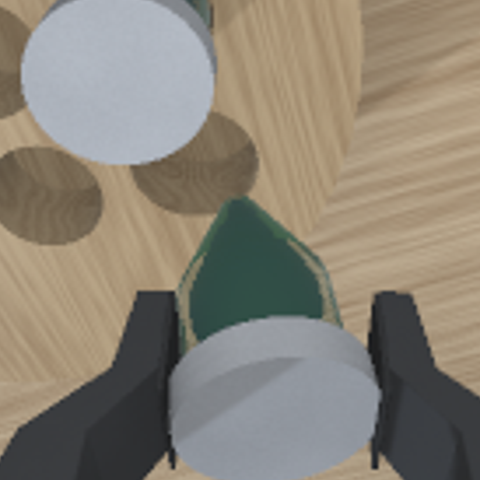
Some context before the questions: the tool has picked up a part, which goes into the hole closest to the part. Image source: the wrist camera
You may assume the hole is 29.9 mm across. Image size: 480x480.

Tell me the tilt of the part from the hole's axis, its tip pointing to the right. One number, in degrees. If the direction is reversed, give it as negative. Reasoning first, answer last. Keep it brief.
Tip at [238, 208]
50 mm back along its center line: [273, 403]
If it were straight, that would be at [226, 397]
The difference has a component of 47.8 px to the right
At about 6.23 px/mm, that's 47.8 / 6.23 = 7.7 mm
Its rear end leans asin(7.7 / 50) = 9° that way, so its tip points to the left
=> -9
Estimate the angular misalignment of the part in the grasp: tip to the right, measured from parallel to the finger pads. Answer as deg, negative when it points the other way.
-9
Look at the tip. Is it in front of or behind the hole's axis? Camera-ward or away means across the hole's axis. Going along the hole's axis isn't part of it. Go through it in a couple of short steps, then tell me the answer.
Tip at [238, 208], hole at [193, 164]
Gap along the axis ≈ 21.0 mm
Pushed straight in, it lands at [241, 153]
Its miss has a component of 16.2 px toward the viewer
Scale that way ≈ 3.67 px/mm
Offset = 16.2 / 3.67 = 4.4 mm
=> In front
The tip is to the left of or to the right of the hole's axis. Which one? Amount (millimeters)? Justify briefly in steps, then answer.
Tip at [238, 208], hole at [193, 164]
Gap along the axis ≈ 21.0 mm
Pushed straight in, it lands at [241, 153]
Its miss has a component of 46.6 px to the right
Scale that way ≈ 4.41 px/mm
Offset = 46.6 / 4.41 = 10.6 mm
=> Right, 10.6 mm
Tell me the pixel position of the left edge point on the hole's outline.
[129, 158]
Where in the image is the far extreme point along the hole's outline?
[189, 215]
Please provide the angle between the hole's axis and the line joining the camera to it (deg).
34 deg
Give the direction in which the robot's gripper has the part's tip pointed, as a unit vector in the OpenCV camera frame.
[-0.15, -0.72, 0.67]
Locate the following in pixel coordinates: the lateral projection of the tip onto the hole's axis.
[185, 220]
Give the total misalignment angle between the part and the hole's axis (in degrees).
9 deg
